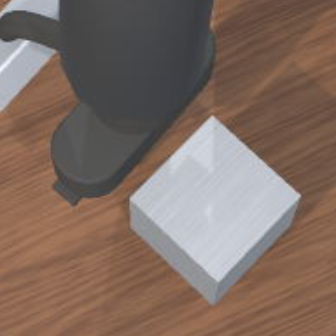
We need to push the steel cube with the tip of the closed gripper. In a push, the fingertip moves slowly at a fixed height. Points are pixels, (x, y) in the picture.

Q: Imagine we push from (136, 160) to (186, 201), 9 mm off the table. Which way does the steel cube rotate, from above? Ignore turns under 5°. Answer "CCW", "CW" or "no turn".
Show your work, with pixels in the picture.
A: In the picture, it goes mostly right.
The center of mass is at (212, 212). Projected to the push's height, it's at (211, 222).
The push's line passes through the center of mass.
Pushing right, through the center of mass, slides it with almost no turn.
Answer: no turn
